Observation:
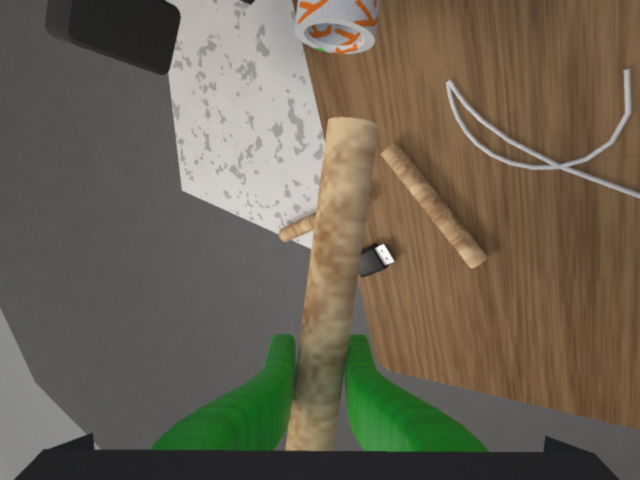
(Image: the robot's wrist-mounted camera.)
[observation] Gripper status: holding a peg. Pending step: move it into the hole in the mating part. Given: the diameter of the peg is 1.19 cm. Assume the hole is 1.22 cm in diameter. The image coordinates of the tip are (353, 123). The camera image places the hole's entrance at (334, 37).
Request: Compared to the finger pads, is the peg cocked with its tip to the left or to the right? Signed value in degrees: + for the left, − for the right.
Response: -7

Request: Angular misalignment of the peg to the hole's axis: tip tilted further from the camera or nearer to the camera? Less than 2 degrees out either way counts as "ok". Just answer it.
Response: ok

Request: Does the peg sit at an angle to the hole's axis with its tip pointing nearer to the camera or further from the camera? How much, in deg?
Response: 0 degrees

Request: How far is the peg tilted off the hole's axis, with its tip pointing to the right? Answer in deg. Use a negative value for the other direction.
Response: 0

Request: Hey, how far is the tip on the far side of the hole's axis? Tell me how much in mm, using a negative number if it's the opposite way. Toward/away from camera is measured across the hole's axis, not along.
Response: +1.3

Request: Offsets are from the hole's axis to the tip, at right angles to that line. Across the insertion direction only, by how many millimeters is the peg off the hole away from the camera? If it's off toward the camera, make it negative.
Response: +1.3 mm

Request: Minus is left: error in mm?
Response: 6.9 mm

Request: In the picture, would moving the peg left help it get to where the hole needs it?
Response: Yes

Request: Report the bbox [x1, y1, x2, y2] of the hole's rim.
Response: [307, 24, 361, 48]

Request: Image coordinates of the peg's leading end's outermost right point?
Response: (378, 127)

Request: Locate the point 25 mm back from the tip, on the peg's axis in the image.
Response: (338, 230)

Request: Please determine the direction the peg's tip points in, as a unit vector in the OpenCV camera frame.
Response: [0.13, -0.99, -0.09]

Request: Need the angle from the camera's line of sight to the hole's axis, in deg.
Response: 68 degrees

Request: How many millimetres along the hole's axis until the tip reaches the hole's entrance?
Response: 17.9 mm

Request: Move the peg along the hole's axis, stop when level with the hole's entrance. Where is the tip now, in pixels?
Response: (364, 44)

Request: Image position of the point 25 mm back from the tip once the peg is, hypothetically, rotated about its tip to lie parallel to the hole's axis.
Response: (338, 230)
